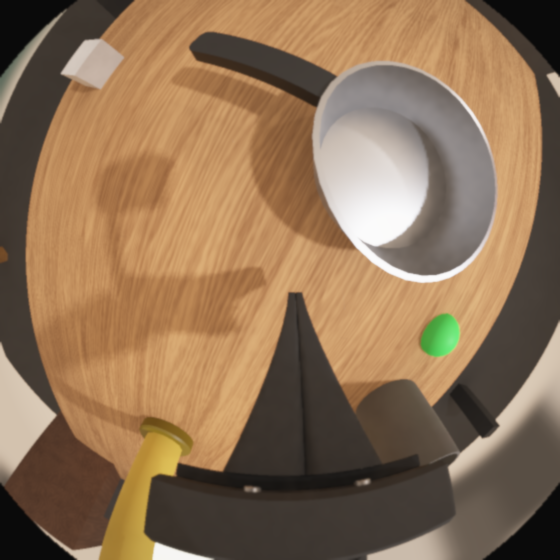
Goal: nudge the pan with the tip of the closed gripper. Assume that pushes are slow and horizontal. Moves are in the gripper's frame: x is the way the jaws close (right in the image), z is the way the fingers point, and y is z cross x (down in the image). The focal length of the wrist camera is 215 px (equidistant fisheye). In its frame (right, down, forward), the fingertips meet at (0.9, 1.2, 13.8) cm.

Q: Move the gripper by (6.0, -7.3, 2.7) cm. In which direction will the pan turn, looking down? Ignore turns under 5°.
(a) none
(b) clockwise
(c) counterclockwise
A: a

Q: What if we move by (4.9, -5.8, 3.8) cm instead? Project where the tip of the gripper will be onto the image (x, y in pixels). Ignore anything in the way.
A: (366, 199)

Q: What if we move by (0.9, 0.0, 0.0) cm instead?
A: (307, 299)
